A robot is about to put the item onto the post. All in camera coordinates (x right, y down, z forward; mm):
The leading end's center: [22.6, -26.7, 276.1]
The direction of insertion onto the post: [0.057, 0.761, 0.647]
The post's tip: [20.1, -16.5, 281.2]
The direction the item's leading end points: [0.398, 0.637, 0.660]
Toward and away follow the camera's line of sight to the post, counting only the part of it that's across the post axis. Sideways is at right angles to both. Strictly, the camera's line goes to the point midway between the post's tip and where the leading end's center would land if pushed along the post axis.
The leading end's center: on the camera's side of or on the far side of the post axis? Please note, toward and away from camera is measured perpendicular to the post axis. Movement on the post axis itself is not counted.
far side
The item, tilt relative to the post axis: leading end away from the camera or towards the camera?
away
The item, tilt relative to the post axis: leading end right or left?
right
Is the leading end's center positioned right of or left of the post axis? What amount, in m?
0.003 m right
